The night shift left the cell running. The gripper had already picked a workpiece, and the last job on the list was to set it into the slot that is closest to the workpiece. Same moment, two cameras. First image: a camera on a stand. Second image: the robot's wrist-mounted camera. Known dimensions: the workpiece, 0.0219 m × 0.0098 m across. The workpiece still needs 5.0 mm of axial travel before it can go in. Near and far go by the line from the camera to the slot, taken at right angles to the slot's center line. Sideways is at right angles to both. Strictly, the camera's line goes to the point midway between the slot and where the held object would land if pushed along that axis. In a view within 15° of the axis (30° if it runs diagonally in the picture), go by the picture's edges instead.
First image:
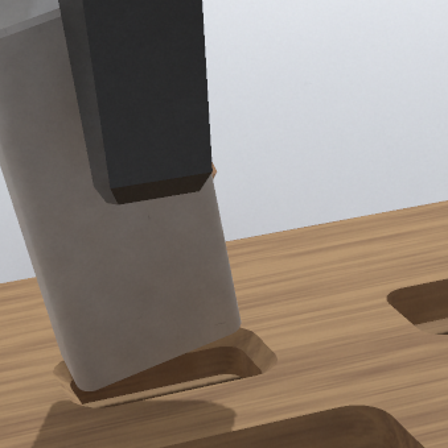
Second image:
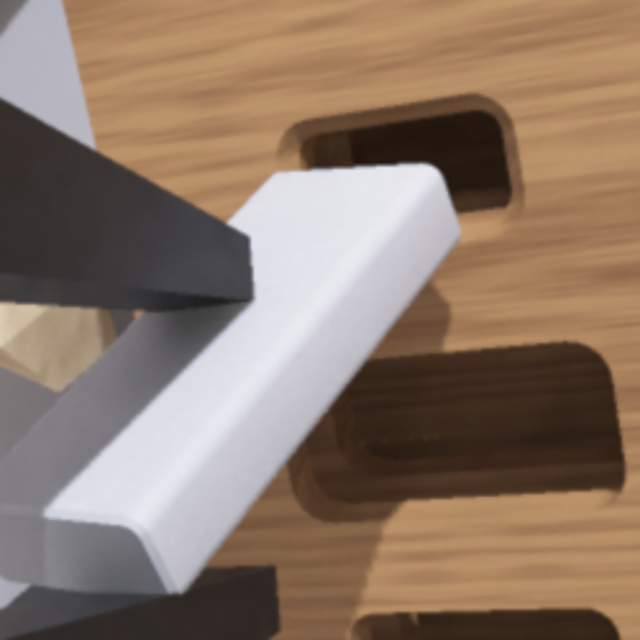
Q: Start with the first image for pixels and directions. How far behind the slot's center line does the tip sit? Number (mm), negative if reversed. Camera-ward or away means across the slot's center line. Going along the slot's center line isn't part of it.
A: -2
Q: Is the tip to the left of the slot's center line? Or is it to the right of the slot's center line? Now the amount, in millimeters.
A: left, 2 mm
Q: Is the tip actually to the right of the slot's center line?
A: no
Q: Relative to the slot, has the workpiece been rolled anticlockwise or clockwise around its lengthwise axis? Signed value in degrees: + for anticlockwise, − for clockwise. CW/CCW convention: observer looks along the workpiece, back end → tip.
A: 0
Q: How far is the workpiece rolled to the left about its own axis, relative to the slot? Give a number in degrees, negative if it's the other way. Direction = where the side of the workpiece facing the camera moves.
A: 0
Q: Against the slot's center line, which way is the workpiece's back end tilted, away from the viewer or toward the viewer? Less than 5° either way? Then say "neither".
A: toward
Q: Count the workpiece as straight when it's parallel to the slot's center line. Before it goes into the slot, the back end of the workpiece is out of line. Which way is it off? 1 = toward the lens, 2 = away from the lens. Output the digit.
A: 1
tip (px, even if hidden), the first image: (151, 338)
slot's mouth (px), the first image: (165, 365)
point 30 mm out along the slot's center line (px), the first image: (151, 142)
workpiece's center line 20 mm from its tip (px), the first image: (122, 226)
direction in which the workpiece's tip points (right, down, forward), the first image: [0.10, 0.65, 0.75]
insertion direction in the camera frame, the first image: [0.02, 0.90, 0.44]
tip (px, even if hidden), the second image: (365, 205)
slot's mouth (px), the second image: (397, 178)
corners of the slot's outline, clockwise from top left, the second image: (287, 141), (493, 109), (510, 217), (308, 243)
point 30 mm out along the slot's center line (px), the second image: (292, 241)
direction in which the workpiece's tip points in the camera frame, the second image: [0.48, -0.62, 0.61]
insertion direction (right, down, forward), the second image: [0.37, -0.33, 0.87]
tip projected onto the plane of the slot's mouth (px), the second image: (381, 196)
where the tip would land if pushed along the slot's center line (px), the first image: (153, 374)
